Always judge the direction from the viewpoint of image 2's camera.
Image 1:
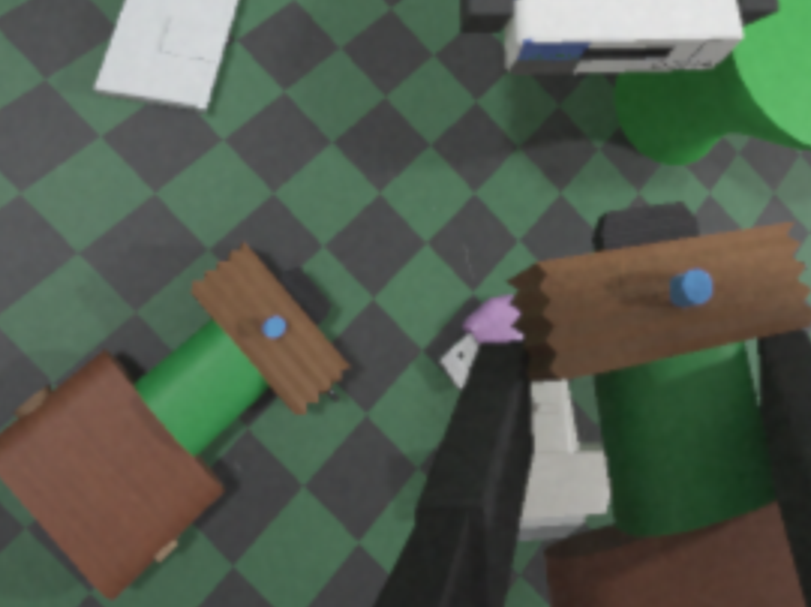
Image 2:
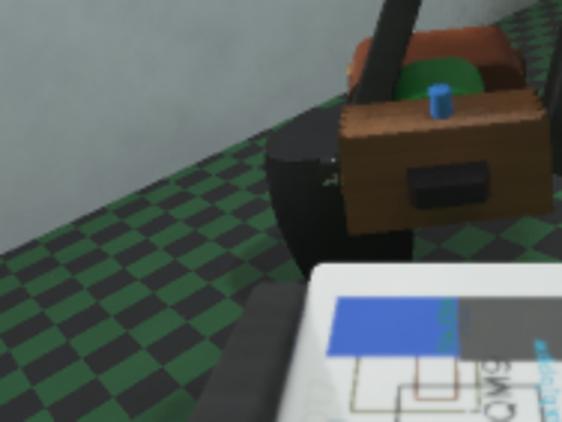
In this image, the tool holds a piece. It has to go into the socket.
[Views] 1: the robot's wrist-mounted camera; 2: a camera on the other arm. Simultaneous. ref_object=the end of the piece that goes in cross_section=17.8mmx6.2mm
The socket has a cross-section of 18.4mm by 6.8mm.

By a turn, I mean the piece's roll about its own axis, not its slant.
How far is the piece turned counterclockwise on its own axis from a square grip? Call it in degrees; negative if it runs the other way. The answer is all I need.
+20
